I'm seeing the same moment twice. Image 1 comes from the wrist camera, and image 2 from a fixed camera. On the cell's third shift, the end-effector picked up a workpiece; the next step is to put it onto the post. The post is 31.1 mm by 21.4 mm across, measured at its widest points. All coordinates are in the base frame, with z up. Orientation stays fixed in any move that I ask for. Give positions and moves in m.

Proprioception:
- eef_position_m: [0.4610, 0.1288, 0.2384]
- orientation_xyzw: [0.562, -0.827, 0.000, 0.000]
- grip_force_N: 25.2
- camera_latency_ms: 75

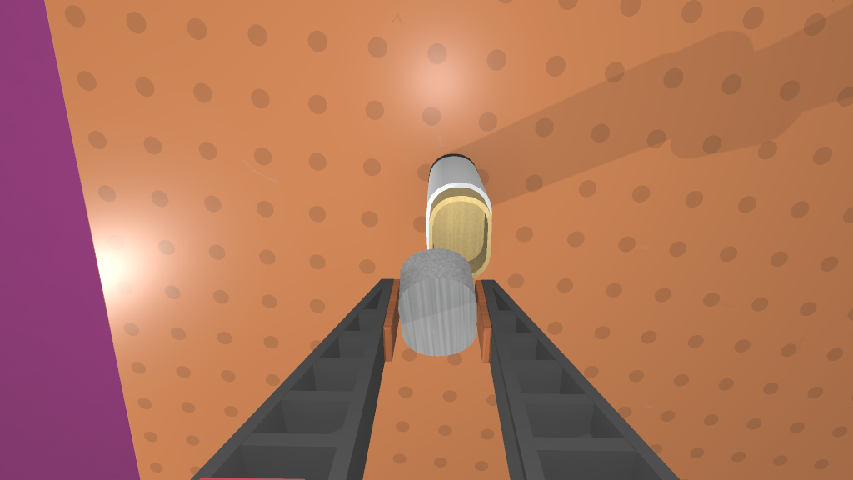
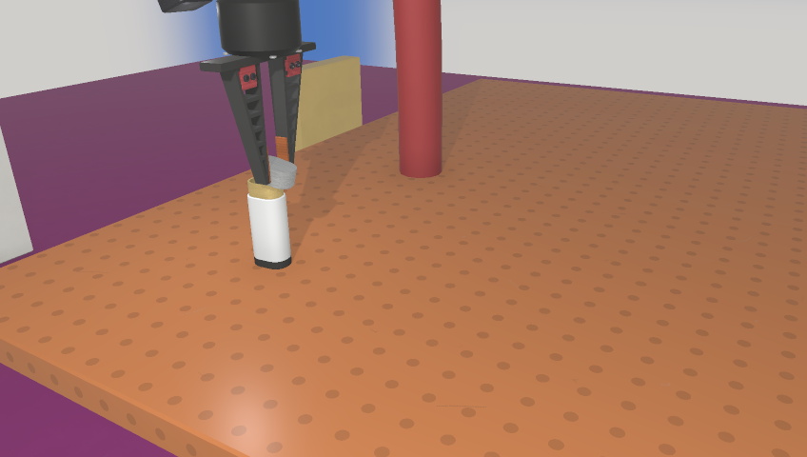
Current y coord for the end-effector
0.1288 m
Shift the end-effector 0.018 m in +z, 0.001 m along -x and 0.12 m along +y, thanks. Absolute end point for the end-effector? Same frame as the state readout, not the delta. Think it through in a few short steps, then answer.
Now at [0.4610, 0.1288, 0.2384]
Move by [-0.0010, 0.1200, 0.0180]
x: 0.4610 - 0.0010 = 0.4600
y: 0.1288 + 0.1200 = 0.2488
z: 0.2384 + 0.0180 = 0.2564
So: [0.4600, 0.2488, 0.2564]
